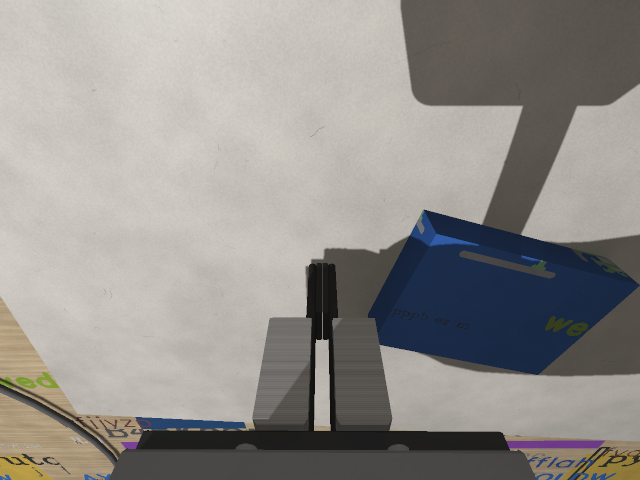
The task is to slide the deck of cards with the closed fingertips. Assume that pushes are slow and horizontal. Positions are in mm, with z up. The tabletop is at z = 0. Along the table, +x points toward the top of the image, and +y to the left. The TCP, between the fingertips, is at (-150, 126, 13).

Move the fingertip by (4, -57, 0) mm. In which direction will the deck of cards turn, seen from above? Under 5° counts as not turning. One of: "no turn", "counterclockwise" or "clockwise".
clockwise
